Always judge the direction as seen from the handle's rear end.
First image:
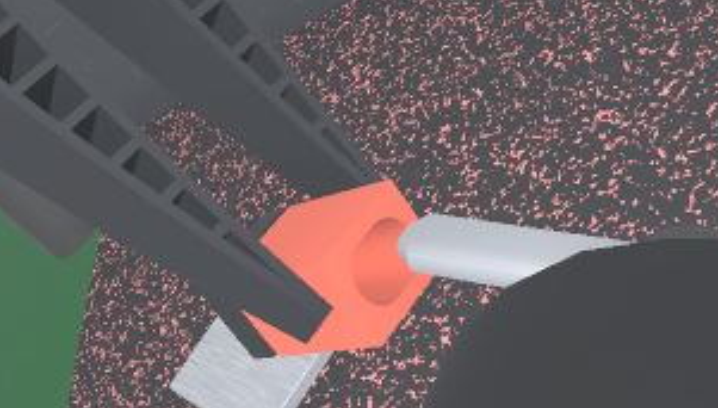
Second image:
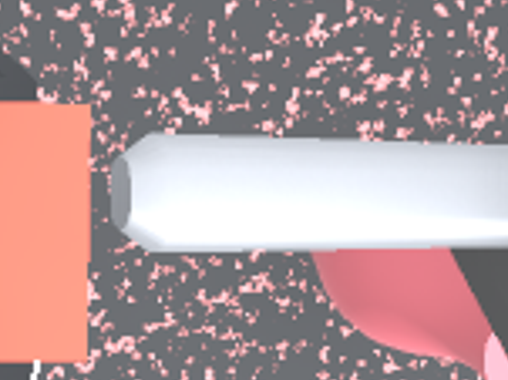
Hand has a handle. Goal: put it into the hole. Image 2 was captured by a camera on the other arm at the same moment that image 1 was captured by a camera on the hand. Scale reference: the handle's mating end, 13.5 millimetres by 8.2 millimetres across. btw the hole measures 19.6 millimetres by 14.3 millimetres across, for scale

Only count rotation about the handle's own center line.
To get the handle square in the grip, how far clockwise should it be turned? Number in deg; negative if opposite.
20
